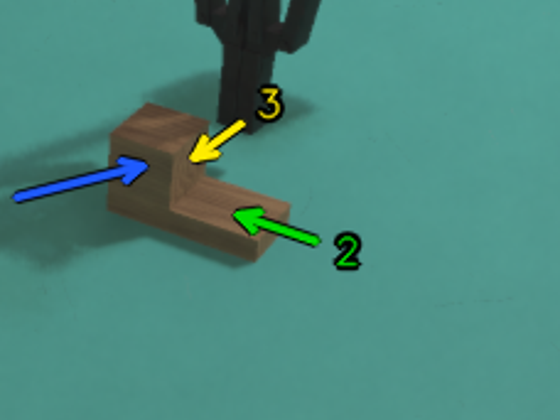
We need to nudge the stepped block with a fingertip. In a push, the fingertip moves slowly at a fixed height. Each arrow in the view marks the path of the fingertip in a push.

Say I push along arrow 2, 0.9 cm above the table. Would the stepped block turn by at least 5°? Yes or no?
No
